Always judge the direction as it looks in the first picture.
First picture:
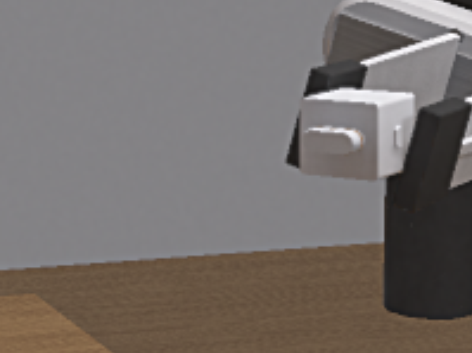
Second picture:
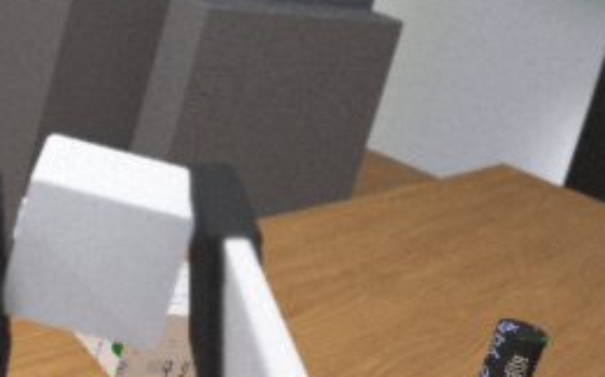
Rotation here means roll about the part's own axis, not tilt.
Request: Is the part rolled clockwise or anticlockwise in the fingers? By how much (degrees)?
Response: anticlockwise, 16 deg
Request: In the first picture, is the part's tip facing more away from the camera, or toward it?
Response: toward
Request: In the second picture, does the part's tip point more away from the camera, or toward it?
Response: away
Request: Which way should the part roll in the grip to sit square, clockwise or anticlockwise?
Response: clockwise
